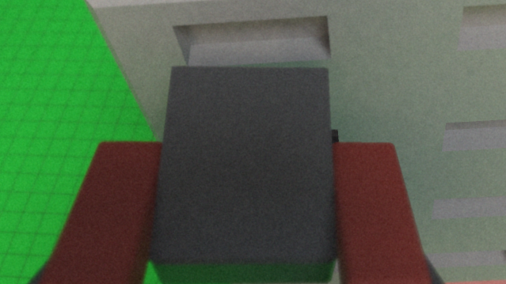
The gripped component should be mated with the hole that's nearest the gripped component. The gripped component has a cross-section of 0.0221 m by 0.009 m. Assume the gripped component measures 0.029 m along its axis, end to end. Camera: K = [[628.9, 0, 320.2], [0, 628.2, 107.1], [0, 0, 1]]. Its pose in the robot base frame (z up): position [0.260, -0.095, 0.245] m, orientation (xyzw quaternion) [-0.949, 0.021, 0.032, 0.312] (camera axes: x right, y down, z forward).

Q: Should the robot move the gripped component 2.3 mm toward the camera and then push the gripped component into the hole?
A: No. Swing the gripped component's tail end 3.7° toward the camera, pivoting on its leading end. Twist it 7.9° counterclockwise, as seen from its tail end. Then make that move, and slide it straight in.
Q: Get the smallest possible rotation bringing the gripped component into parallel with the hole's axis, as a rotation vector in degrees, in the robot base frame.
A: [-4, 0, 0]
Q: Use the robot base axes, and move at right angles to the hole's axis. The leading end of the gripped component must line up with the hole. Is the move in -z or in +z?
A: +z
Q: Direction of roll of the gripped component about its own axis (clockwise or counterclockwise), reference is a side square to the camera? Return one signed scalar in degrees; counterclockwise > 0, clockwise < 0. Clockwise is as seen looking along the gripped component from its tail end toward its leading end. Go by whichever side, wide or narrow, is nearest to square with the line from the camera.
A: 2.6
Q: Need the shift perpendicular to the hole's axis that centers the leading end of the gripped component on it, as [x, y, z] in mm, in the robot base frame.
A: [0.5, 0.0, 2.2]
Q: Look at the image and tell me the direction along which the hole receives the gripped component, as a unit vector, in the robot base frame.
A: [0.00, 1.00, 0.00]
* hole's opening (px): (254, 42)
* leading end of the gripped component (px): (251, 82)
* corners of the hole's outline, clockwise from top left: (171, 25), (327, 15), (331, 58), (187, 67)
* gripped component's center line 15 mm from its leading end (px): (248, 173)
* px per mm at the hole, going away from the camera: 4.5
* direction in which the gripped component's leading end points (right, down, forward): [-0.03, -0.84, 0.54]
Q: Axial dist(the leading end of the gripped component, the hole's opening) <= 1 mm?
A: no
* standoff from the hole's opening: 5.8 mm
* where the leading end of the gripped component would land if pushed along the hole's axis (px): (253, 52)
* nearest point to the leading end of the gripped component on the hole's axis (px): (252, 72)
